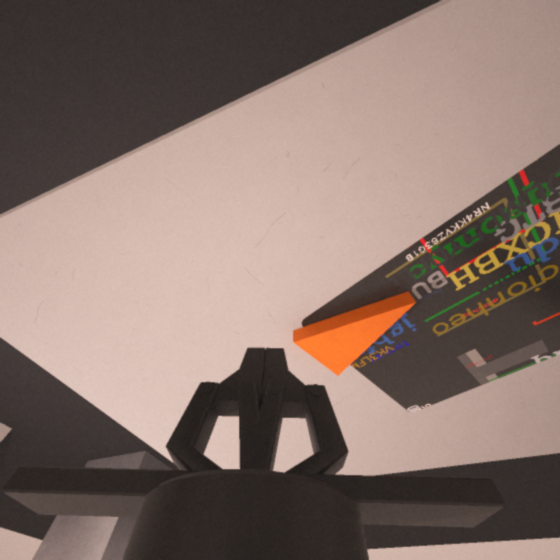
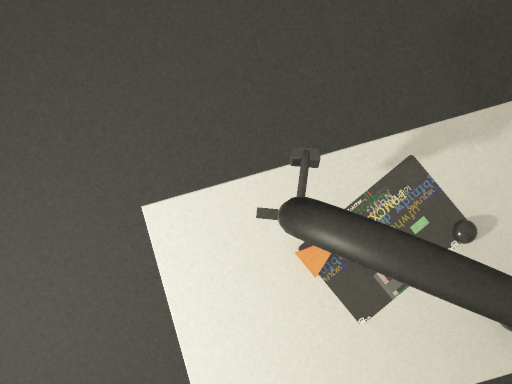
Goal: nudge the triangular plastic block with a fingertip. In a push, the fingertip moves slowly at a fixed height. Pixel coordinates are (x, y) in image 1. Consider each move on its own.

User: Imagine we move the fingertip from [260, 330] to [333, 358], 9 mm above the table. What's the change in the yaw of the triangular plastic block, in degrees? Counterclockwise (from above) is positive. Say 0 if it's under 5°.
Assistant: 39

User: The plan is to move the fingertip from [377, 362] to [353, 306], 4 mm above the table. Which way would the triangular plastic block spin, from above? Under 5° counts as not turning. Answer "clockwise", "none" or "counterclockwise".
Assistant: counterclockwise

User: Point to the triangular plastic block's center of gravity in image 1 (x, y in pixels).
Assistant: [344, 337]
